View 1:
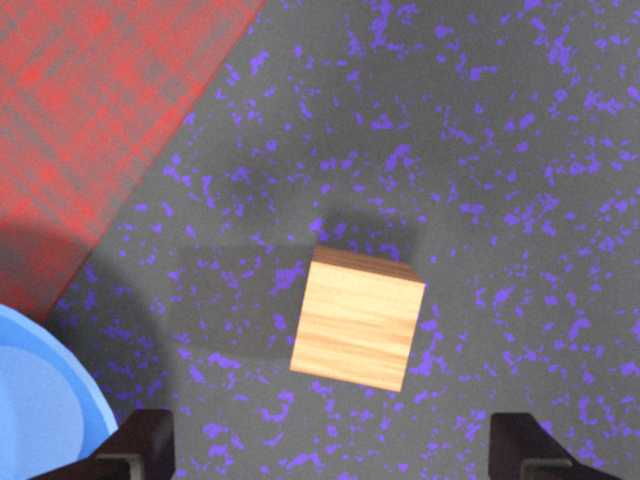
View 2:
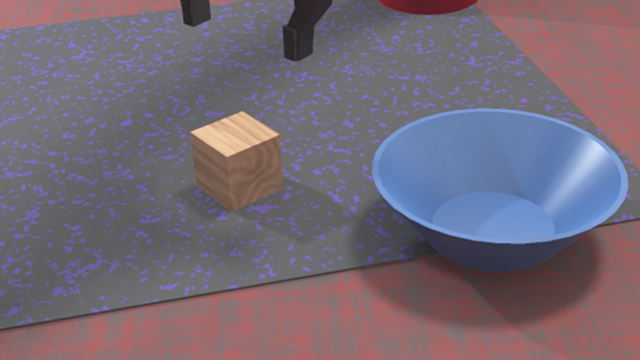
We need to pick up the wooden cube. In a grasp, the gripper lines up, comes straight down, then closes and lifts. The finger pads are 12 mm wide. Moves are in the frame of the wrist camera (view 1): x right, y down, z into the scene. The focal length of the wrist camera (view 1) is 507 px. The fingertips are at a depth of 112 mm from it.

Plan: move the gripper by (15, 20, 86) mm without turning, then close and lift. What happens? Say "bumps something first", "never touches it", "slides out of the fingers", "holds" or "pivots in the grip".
never touches it
